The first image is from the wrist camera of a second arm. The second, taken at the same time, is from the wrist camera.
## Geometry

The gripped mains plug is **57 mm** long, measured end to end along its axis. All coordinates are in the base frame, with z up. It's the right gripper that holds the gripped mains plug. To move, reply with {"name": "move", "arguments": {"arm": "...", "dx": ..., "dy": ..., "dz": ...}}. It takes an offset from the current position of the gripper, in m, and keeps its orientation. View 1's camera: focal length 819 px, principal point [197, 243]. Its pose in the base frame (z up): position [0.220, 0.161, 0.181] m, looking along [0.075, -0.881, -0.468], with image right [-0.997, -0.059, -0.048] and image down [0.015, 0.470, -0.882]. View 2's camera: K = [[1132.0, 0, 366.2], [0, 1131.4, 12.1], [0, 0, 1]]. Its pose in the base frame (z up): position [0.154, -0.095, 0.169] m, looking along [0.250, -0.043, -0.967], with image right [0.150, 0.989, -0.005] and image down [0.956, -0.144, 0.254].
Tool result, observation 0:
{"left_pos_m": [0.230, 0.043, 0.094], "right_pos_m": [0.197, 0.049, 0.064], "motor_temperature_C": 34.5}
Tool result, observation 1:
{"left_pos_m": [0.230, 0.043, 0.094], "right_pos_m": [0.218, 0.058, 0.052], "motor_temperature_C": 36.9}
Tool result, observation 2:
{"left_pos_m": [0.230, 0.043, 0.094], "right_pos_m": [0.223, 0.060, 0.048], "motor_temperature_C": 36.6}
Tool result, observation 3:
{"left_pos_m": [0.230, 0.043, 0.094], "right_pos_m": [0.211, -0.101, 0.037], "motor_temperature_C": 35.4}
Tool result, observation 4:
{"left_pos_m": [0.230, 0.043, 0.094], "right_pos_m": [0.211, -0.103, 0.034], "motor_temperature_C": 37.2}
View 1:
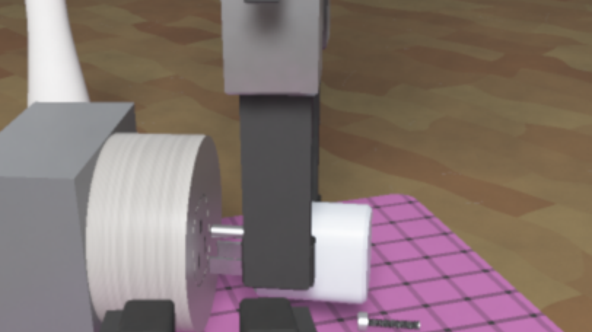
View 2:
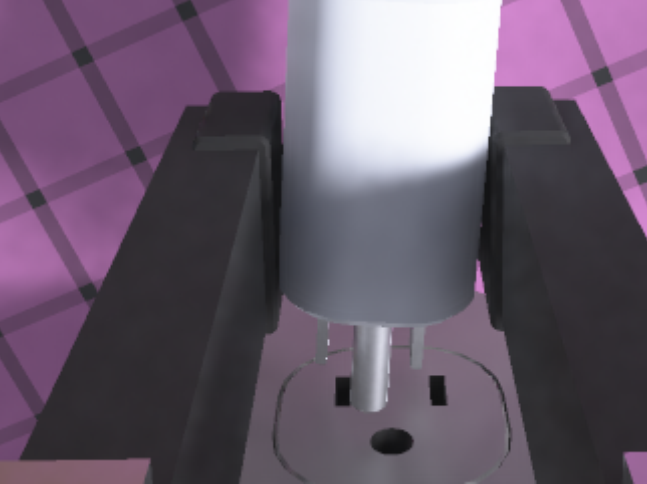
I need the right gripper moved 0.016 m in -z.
{"name": "move", "arguments": {"arm": "right", "dx": 0.000, "dy": 0.000, "dz": -0.016}}
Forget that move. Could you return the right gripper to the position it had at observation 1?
{"name": "move", "arguments": {"arm": "right", "dx": 0.007, "dy": 0.161, "dz": 0.018}}
